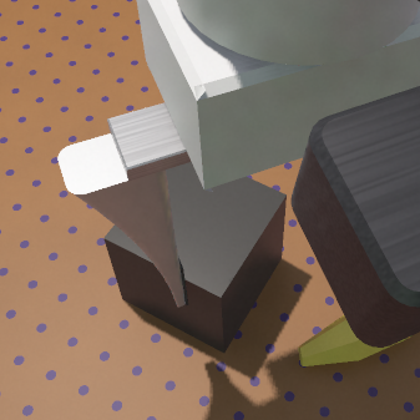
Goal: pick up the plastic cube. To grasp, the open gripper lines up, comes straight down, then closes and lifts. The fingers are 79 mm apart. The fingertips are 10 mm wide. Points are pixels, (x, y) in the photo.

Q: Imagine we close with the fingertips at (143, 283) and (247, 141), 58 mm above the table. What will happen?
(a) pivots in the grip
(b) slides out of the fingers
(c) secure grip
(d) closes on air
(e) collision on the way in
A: d
